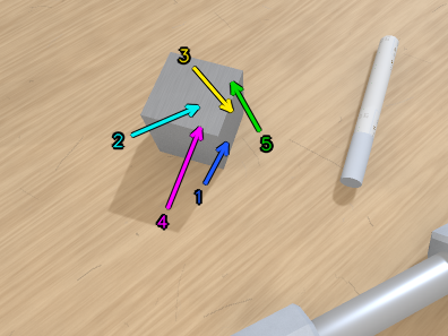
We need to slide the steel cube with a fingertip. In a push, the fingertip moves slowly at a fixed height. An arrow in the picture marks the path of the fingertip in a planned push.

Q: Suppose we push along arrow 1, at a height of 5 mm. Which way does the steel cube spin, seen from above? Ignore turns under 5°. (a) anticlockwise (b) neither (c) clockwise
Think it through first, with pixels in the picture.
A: The push goes from (205, 183) to (226, 144).
In the picture, it goes mostly up.
The center of mass is at (198, 113). Projected to the push's height, it's at (202, 128).
The push's line passes right of the center of mass.
Pushing up, right of the center of mass, turns it counterclockwise.
Answer: a
